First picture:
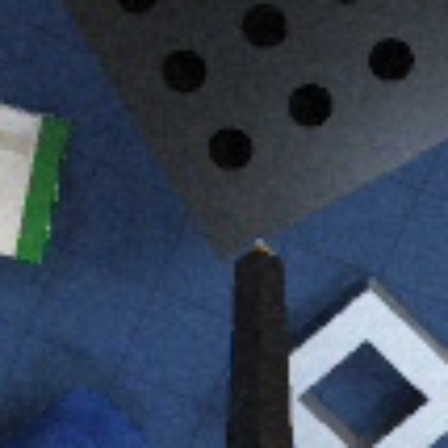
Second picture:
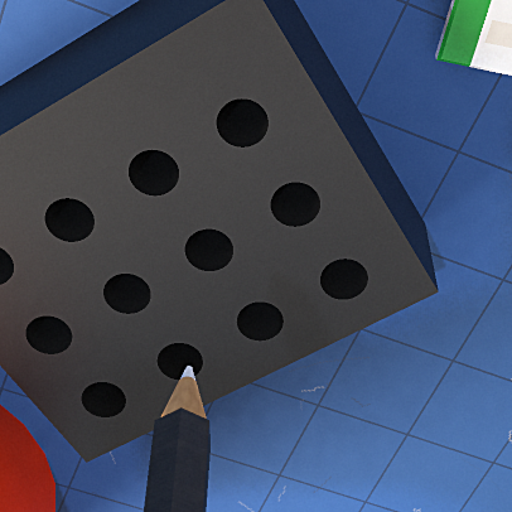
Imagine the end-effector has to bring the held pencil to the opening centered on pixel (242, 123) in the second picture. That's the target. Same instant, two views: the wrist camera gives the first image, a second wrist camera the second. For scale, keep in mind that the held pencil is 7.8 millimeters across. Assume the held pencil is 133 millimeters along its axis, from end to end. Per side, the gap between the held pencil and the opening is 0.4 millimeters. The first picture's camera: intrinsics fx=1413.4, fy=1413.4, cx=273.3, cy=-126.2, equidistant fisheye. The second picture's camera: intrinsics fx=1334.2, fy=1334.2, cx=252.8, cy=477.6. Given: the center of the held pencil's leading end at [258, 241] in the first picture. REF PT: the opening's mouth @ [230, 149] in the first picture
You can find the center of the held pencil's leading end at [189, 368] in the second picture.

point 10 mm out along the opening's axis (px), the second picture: [242, 151]
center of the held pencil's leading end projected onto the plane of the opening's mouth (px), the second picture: [203, 143]
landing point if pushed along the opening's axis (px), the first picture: [265, 131]
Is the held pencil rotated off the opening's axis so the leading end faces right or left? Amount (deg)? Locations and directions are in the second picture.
right, 1°
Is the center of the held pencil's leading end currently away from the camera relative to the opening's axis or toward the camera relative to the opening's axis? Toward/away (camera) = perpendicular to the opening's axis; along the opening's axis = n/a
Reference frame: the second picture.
away
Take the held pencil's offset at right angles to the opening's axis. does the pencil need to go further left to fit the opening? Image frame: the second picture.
no
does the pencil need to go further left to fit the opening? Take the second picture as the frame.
no
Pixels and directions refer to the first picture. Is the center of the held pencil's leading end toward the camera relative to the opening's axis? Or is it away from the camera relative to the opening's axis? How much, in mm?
toward, 4 mm
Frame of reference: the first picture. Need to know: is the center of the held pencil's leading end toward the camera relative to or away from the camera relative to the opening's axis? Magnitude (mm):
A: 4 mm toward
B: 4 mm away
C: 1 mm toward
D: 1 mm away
A
